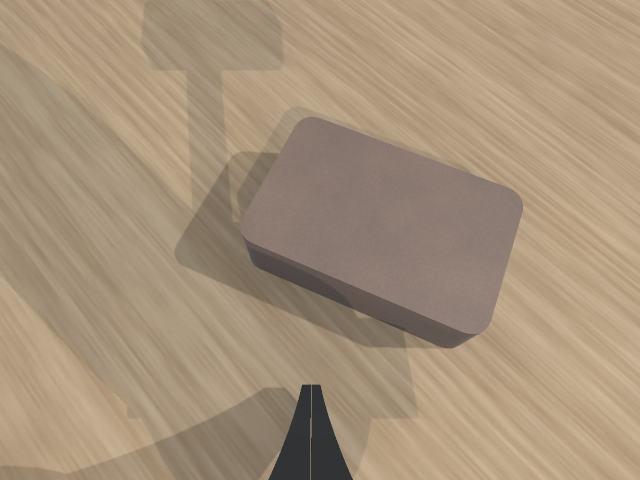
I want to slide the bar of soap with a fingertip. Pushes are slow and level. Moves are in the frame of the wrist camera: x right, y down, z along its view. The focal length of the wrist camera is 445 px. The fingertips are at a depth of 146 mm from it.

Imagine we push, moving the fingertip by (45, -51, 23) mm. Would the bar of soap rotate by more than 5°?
Yes.
